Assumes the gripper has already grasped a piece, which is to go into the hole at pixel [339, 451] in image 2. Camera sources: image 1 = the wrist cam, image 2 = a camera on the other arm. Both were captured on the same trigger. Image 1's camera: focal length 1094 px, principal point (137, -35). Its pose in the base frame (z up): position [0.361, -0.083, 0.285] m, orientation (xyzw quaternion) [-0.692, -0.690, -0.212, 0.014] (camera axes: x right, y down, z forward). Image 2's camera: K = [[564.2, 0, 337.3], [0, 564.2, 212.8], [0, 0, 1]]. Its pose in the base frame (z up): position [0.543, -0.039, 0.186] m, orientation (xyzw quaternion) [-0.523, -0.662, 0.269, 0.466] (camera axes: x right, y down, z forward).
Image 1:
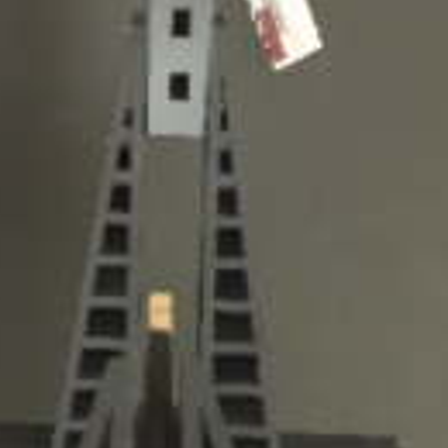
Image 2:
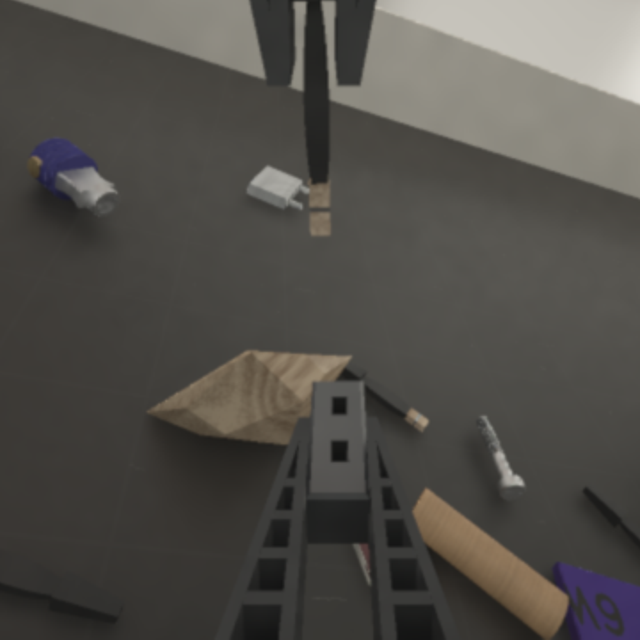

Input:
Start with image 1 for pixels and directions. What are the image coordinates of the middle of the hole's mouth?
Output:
(179, 86)

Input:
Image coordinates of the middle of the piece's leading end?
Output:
(161, 308)

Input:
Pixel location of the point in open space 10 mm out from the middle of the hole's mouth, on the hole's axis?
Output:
(179, 105)

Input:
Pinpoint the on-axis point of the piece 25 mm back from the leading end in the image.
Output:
(158, 415)

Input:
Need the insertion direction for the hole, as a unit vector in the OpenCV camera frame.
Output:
[0.02, -0.27, 0.96]

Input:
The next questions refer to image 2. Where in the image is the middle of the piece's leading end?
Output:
(320, 227)

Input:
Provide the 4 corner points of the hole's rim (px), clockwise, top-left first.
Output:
(331, 440), (347, 440), (348, 461), (331, 461)

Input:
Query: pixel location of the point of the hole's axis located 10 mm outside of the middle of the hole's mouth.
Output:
(339, 419)

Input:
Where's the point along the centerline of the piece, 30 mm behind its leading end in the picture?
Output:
(315, 42)

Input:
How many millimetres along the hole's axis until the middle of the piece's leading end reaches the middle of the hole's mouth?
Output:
65.0 mm

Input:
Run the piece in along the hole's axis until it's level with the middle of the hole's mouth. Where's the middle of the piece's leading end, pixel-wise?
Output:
(324, 493)

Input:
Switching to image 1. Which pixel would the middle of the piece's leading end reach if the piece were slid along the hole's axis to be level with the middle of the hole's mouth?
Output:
(162, 134)

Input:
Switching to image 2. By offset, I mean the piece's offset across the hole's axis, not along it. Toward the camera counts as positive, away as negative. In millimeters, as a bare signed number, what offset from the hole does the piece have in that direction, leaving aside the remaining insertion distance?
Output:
11.1

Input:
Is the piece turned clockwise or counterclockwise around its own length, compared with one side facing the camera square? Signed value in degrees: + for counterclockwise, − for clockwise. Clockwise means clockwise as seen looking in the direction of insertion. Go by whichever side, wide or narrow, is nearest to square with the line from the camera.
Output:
-1

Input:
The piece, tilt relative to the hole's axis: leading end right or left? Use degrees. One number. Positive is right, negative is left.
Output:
1

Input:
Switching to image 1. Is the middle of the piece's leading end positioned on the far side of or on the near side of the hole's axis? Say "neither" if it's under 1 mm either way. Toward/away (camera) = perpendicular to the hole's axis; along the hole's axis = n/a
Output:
far side

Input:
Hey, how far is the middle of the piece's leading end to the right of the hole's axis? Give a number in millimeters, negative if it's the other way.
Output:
-3.8
